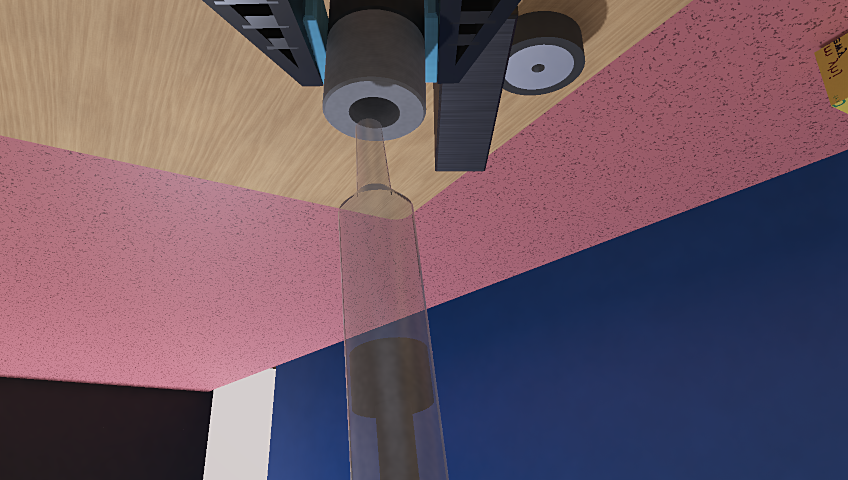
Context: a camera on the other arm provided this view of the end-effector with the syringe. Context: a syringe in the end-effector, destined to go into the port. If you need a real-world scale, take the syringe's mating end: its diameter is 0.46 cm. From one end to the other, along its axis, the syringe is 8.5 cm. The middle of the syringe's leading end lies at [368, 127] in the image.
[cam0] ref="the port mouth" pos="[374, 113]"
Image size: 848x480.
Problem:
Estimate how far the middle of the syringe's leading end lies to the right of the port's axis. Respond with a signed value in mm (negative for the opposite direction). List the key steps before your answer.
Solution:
Tip at [368, 127], port at [374, 113]
Gap along the axis ≈ 4.1 mm
Pushed straight in, it lands at [369, 104]
Its miss has a component of 5.5 px to the left
Scale that way ≈ 6.81 px/mm
Offset = 5.5 / 6.81 = 0.8 mm
Final answer: -0.8
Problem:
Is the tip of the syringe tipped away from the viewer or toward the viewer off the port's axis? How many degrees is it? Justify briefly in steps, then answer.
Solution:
If it were straight, the syringe would be seen about 55° from end-on
It's seen about 47° from end-on
Its back end leans 55 - 47 = 8° toward the viewer, so its tip points away from the viewer
Final answer: 8° away
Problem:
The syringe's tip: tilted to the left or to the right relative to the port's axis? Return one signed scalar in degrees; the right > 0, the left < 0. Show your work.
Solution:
Tip at [368, 127]
30 mm back along its center line: [385, 319]
If it were straight, that would be at [362, 331]
The difference has a component of 22.5 px to the right
At about 8.42 px/mm, that's 22.5 / 8.42 = 2.7 mm
Its back end leans asin(2.7 / 30) = 5° that way, so its tip points to the left
Final answer: -5
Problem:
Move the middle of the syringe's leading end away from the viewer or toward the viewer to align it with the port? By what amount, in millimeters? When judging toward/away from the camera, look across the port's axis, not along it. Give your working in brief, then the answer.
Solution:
Tip at [368, 127], port at [374, 113]
Gap along the axis ≈ 4.1 mm
Pushed straight in, it lands at [369, 104]
Its miss has a component of 8.3 px toward the viewer
Scale that way ≈ 4.19 px/mm
Offset = 8.3 / 4.19 = 2.0 mm
Final answer: 2.0 mm away
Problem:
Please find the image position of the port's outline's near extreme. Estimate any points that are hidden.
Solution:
[375, 96]
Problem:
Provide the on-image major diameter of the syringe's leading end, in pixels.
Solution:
26
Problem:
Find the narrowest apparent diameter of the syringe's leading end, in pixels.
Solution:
18
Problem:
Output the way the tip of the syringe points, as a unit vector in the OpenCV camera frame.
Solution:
[-0.11, -0.84, 0.53]
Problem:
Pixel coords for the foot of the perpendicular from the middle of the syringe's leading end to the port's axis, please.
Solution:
[373, 135]
